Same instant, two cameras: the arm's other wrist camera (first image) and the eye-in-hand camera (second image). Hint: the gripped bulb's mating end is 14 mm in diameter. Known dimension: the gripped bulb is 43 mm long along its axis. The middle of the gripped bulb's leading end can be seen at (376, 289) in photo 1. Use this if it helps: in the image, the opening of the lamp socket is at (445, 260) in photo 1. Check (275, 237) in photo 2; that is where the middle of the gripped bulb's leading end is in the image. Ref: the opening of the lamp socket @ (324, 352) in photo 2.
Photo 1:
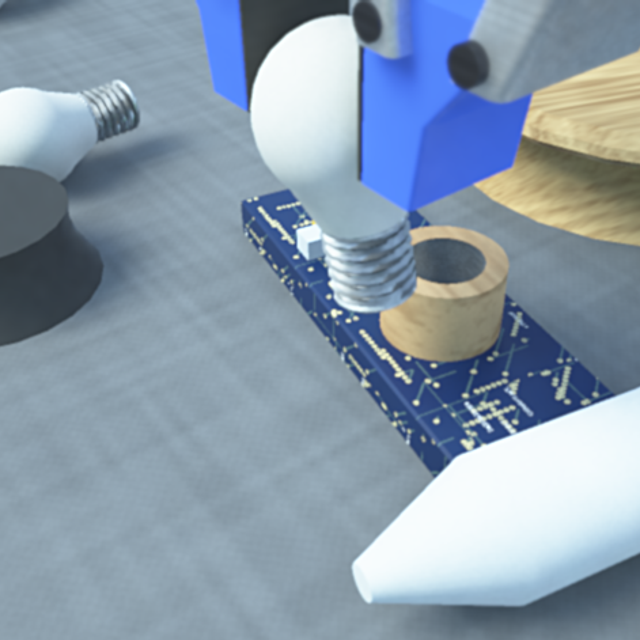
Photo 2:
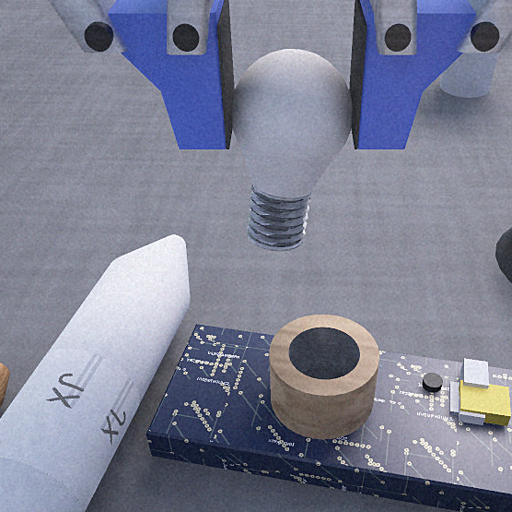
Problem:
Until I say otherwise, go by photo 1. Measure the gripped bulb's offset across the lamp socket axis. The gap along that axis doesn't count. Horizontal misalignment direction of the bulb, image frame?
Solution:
left
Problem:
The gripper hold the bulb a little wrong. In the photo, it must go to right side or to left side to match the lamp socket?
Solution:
Right side
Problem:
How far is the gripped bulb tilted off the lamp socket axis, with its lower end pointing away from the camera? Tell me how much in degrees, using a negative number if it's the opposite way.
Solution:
-1
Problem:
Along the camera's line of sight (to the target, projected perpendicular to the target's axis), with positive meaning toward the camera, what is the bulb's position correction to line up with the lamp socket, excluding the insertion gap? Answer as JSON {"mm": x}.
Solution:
{"mm": -26.2}
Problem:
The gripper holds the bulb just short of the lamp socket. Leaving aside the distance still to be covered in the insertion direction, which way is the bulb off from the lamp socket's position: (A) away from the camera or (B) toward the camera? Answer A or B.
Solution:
B
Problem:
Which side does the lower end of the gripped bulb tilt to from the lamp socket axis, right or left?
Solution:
right
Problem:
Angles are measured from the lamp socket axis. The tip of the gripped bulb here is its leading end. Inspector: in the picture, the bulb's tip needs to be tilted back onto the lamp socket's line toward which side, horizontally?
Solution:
Left
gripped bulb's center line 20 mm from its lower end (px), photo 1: (355, 177)
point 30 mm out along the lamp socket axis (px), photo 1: (456, 111)
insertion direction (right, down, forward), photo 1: [0.00, 0.75, 0.66]
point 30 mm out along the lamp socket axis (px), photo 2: (329, 240)
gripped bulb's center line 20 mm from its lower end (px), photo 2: (285, 158)
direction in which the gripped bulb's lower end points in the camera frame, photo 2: [-0.13, 0.81, 0.57]
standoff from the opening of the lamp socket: 11.6 mm
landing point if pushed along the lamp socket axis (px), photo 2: (275, 274)
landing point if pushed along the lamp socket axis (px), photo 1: (374, 344)
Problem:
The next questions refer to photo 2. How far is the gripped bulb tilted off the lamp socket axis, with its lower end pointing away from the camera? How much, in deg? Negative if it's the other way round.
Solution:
-6
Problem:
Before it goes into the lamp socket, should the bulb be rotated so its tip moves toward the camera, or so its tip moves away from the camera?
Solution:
It should be rotated so its tip moves away from the camera.
